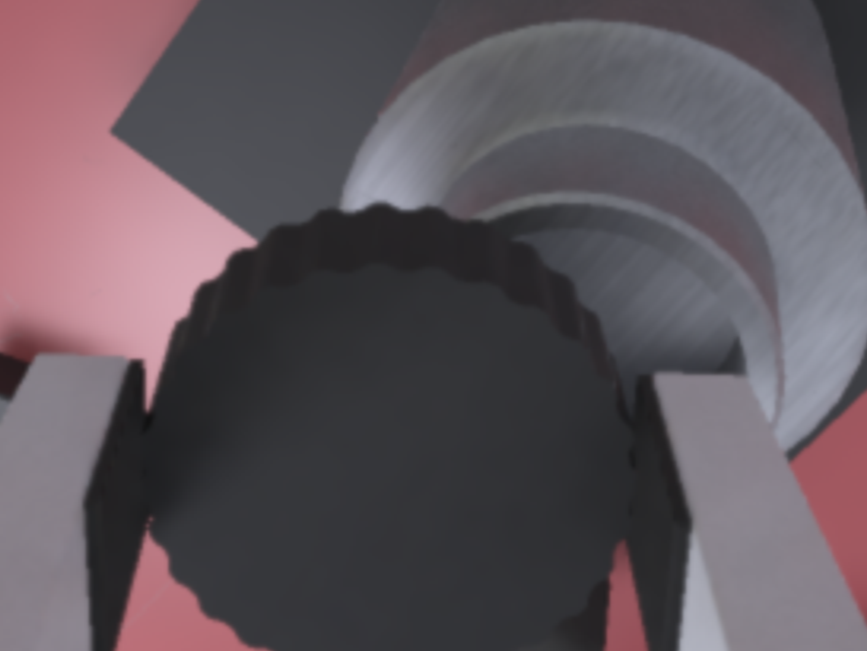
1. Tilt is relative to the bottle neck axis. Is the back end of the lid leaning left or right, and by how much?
Right, 11°
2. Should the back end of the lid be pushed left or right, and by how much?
Left, 11°
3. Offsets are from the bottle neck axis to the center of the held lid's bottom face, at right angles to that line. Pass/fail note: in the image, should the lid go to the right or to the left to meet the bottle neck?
To the right
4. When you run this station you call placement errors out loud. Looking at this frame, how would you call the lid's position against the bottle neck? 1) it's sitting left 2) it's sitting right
1
